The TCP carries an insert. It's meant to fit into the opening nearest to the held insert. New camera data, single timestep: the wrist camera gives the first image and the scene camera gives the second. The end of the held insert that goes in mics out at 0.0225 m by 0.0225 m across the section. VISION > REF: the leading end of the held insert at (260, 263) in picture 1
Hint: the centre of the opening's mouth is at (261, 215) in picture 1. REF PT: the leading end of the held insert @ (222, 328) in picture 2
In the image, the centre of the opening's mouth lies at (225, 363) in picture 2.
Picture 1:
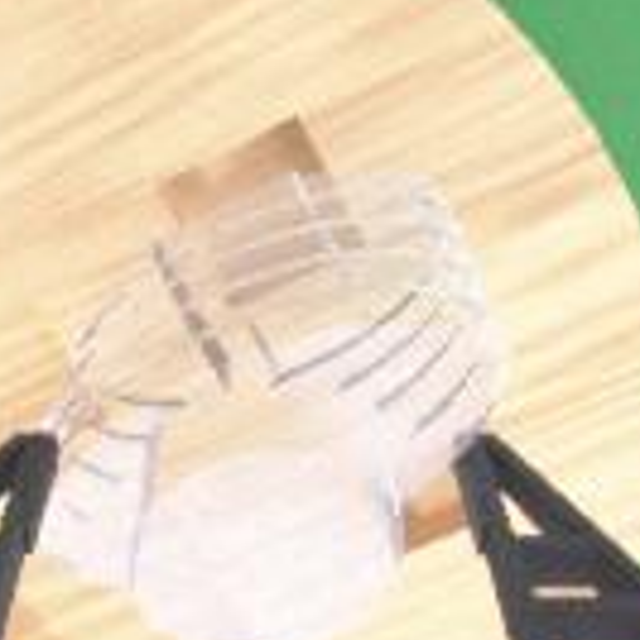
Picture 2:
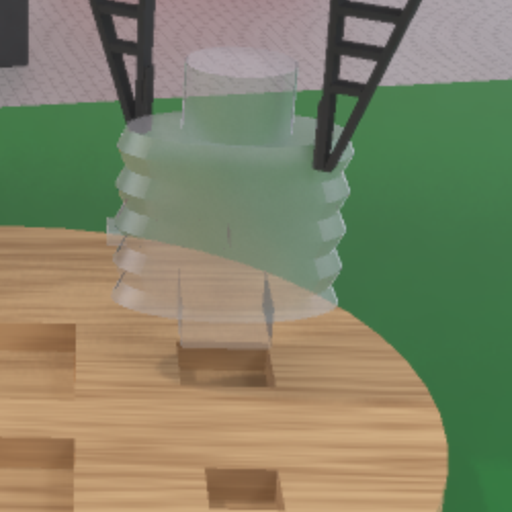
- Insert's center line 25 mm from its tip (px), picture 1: (261, 339)
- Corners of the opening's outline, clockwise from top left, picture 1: (154, 184), (297, 113), (367, 246), (229, 311)
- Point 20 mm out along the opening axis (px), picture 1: (262, 267)
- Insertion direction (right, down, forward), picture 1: [0.00, -0.38, 0.92]
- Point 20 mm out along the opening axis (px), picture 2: (230, 294)
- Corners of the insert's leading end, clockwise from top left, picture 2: (178, 309), (260, 311), (268, 349), (182, 347)
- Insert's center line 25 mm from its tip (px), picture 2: (228, 239)
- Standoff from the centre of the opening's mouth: 11 mm
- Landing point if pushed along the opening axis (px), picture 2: (219, 368)
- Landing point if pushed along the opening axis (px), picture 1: (260, 234)
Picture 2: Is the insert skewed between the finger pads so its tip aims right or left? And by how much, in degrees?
0°
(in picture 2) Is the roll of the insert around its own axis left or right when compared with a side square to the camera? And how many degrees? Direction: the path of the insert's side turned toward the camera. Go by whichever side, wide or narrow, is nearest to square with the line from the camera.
Right, 6°
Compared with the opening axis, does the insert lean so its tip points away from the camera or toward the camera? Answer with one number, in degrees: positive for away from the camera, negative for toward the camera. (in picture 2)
0
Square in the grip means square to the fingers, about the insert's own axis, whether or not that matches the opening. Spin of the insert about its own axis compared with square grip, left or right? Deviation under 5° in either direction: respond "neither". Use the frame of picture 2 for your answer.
Right
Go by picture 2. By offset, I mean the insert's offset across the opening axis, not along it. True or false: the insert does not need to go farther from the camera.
False
